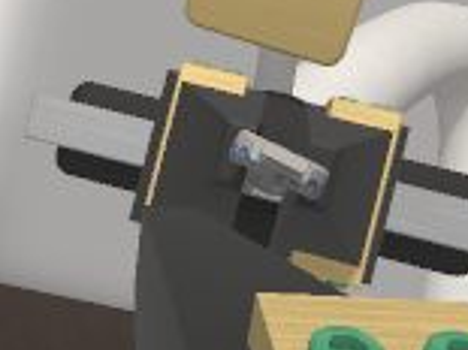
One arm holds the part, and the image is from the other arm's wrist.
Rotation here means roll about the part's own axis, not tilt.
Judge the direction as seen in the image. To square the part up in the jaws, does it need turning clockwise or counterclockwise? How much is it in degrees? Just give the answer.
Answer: 12 degrees counterclockwise

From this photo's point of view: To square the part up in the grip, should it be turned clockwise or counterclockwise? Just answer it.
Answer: counterclockwise

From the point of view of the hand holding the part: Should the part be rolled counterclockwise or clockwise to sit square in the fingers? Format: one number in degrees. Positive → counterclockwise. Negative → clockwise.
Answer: -12
